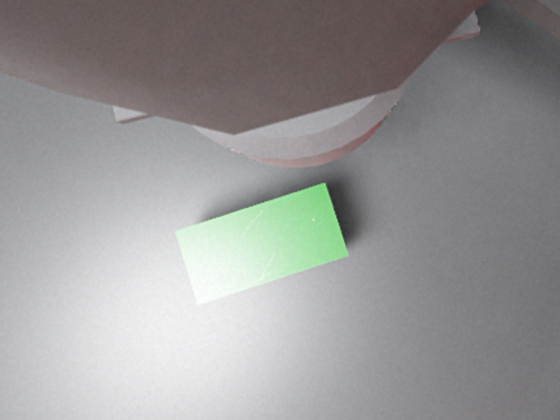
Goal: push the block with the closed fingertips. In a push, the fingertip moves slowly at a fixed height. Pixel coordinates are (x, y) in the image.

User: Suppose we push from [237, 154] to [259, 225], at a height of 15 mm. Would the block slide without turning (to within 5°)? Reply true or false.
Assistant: true
